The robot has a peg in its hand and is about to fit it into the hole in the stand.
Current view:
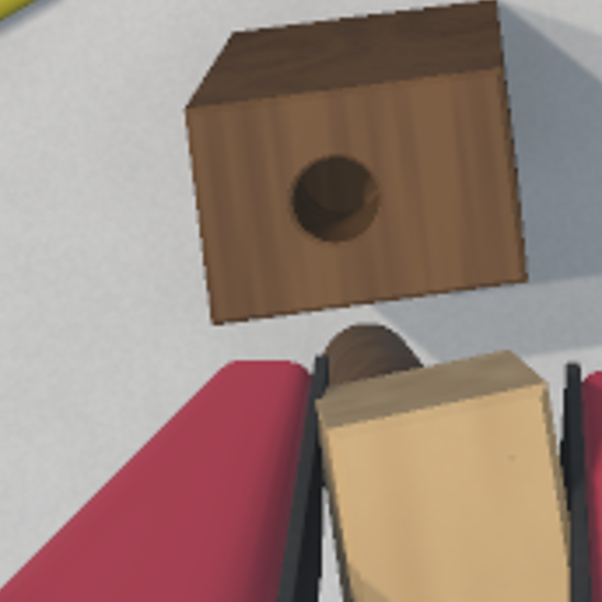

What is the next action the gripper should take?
Swing the peg's back end 7° left and 10° down in the image, pivoting on its tip. Move the peg 3.9 mm left and 4.6 mm up in the image. Then push it straight in.
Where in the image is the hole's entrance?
(335, 201)
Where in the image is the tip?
(365, 370)
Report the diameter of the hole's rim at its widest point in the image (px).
87
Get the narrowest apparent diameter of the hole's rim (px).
84
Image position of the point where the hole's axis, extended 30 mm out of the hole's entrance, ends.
(310, 302)
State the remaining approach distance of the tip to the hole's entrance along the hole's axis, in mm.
Can't tell exactly when looking along the axis: probably 24 to 45 mm. A side view would settle it.
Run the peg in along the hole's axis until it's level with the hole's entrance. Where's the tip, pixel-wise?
(382, 253)
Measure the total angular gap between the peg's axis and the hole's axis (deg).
12
